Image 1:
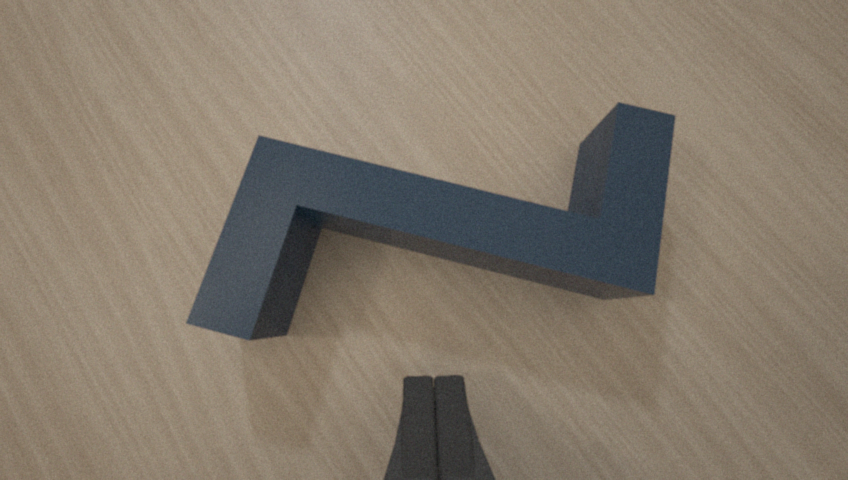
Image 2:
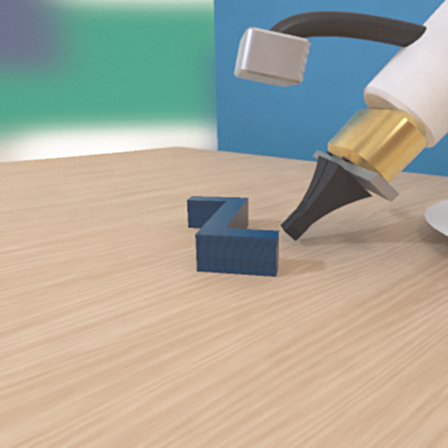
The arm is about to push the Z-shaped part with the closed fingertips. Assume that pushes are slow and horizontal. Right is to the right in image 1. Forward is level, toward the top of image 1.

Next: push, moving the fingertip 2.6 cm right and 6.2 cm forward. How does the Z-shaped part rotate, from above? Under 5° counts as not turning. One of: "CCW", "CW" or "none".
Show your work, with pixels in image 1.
The push goes from (433, 389) to (522, 163).
In image 1, it goes mostly up.
The center of mass is at (445, 224).
The push's line passes right of the center of mass.
Pushing up, right of the center of mass, turns it counterclockwise.
Answer: CCW
